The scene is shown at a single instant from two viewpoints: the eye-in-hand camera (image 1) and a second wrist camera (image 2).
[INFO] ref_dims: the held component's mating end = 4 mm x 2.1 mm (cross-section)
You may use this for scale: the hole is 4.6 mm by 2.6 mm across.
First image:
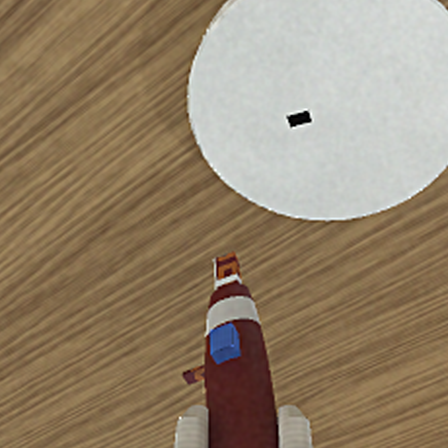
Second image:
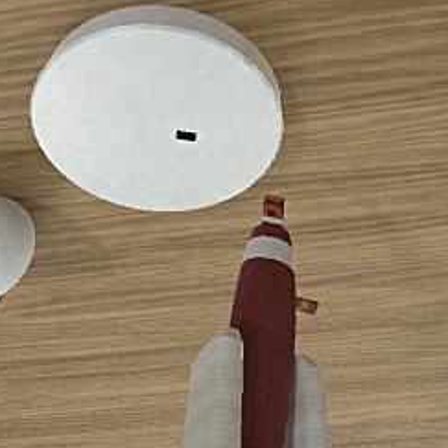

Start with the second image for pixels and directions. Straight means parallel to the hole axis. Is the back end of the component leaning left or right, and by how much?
Left, 8°
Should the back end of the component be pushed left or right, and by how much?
Right, 8°
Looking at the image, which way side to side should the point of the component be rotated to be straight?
Left
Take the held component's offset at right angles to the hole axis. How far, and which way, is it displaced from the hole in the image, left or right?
19.5 mm right
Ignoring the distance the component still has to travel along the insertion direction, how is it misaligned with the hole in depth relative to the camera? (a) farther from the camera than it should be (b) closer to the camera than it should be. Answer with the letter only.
b
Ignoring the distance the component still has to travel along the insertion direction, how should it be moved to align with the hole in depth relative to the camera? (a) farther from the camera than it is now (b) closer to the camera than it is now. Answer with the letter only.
a
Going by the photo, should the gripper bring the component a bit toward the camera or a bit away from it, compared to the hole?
A bit away from the camera, 7.5 mm.
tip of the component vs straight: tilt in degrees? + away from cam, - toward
+6°
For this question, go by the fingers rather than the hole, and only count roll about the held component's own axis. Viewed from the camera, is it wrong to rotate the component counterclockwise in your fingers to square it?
Yes
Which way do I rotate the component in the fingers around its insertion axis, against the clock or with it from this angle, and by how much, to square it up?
With the clock, 21°
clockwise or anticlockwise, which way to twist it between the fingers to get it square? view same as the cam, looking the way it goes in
clockwise
